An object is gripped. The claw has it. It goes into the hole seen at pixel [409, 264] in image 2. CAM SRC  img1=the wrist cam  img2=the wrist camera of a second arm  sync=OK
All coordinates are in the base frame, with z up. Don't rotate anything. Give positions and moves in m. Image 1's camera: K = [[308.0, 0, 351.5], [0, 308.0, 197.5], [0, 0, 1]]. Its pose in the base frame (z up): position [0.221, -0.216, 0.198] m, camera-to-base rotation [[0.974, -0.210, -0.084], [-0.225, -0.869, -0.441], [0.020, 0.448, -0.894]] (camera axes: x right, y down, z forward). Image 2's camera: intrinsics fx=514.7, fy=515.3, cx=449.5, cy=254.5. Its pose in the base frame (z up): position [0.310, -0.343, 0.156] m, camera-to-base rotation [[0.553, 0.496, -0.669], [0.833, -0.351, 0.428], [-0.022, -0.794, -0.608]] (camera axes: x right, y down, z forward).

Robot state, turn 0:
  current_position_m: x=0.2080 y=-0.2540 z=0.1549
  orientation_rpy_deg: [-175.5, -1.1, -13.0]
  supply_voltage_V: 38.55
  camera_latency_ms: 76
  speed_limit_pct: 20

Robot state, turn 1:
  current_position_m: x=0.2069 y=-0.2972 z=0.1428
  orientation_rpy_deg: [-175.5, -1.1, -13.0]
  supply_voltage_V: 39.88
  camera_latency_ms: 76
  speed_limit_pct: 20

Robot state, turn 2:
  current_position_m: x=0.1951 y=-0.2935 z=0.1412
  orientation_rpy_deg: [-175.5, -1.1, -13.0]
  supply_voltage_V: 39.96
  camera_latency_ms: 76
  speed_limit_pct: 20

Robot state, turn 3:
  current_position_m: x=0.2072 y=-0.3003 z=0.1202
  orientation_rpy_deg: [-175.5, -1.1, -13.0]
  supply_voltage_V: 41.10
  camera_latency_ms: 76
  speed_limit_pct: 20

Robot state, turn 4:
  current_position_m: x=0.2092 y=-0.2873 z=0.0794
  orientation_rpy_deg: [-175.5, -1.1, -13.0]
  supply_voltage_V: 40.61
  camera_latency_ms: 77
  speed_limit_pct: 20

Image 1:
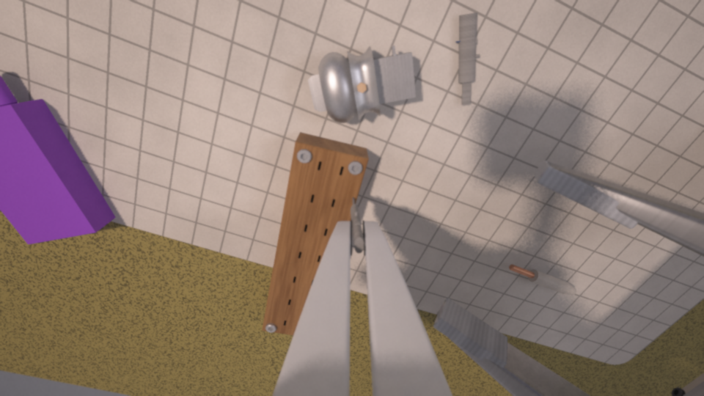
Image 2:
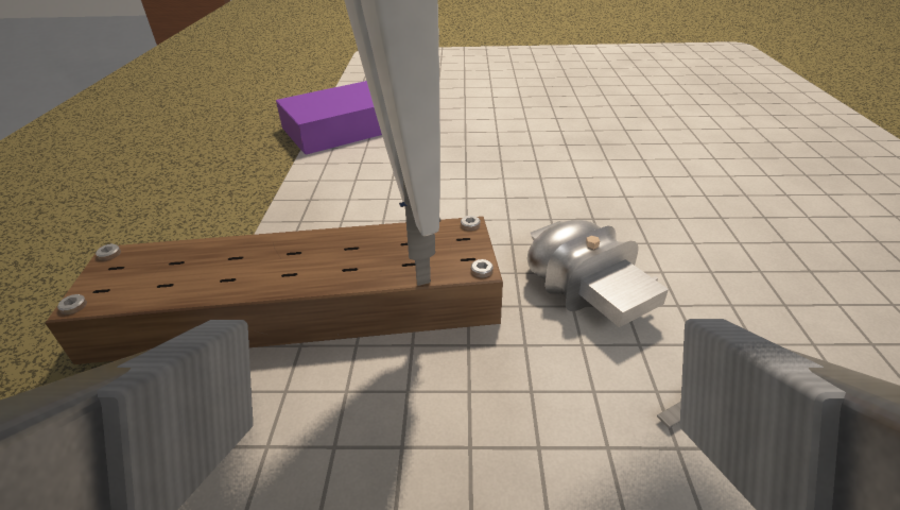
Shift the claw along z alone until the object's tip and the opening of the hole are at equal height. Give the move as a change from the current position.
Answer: x=0.0000 y=0.0000 z=-0.0002
